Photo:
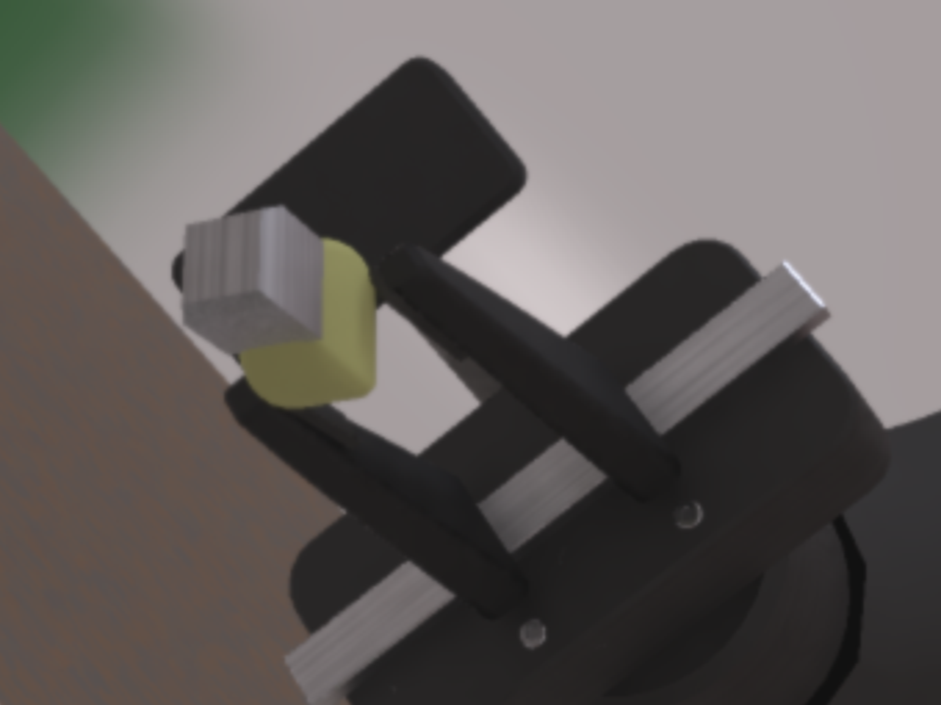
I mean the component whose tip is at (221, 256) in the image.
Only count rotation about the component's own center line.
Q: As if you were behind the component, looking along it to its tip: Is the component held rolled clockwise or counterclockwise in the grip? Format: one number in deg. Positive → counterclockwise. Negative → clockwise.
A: 32

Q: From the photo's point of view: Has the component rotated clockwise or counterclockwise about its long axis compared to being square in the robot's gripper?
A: Clockwise

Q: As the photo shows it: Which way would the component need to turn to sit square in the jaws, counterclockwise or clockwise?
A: Counterclockwise

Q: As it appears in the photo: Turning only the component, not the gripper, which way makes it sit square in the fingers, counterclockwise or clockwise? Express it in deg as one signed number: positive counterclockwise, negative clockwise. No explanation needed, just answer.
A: 32
